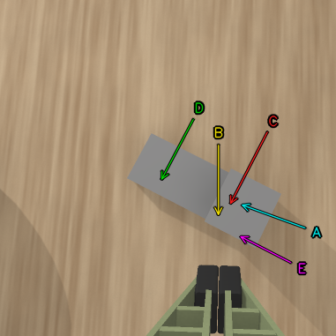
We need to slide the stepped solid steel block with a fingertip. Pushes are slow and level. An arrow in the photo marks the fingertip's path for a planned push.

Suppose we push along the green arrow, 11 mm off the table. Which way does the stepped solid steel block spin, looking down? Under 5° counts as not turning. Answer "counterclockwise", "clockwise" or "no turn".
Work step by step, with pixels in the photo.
The push goes from (193, 119) to (161, 178).
In the photo, it goes mostly down.
The center of mass is at (218, 195).
The push's line passes left of the center of mass.
Pushing down, left of the center of mass, turns it counterclockwise.
Answer: counterclockwise
